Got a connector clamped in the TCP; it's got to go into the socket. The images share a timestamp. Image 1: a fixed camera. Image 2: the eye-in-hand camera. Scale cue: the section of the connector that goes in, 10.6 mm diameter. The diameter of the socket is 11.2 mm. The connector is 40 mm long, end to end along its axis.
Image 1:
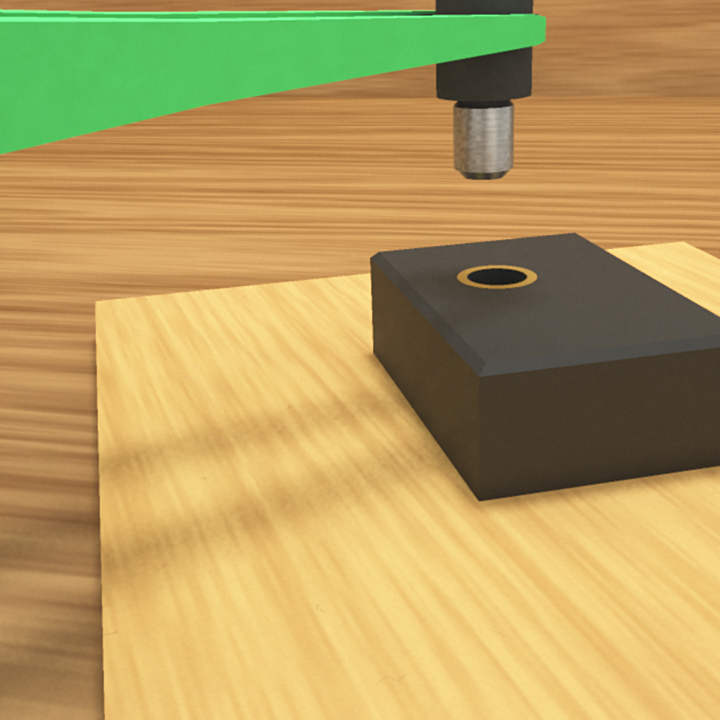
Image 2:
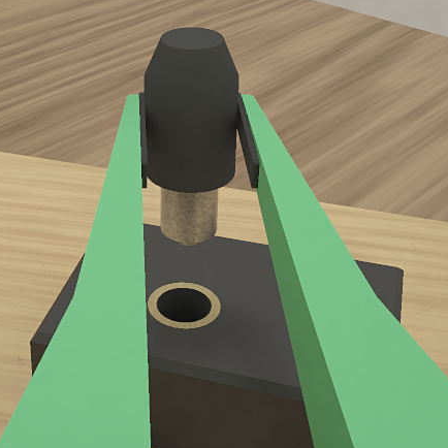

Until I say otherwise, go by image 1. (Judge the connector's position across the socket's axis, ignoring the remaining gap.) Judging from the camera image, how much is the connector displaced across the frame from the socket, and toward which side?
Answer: 2.6 mm toward the left
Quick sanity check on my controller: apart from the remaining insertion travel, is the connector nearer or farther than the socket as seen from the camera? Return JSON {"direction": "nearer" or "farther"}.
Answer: {"direction": "nearer"}
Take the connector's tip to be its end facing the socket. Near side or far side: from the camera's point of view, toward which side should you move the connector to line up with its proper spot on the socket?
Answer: Far side
